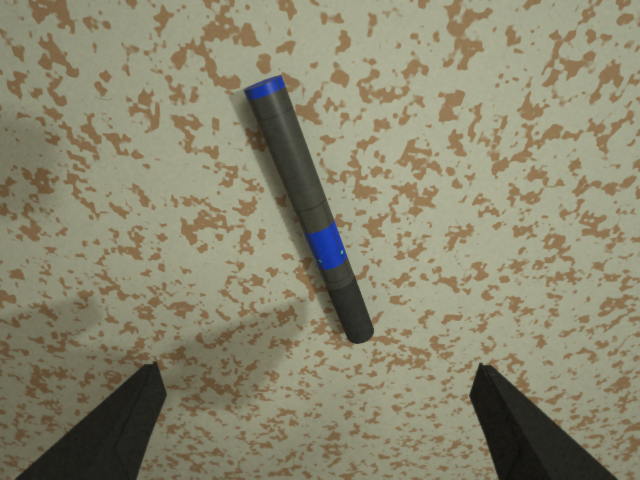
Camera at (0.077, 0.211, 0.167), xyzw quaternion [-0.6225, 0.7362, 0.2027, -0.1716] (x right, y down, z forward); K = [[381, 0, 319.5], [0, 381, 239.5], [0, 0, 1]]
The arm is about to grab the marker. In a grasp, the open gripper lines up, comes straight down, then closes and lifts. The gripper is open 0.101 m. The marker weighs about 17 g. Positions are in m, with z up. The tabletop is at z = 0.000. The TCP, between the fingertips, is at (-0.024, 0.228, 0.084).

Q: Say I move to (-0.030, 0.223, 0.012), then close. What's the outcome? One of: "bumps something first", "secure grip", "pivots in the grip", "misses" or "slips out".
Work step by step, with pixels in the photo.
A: Open fingertips: (229, 266) and (434, 266)
Their height above the table: 0.012 m
Way in: clear.
The fingers overlap it by 0.004 m from their tips.
They meet a corner or a slope.
That's too steep for friction to hold.
Answer: slips out
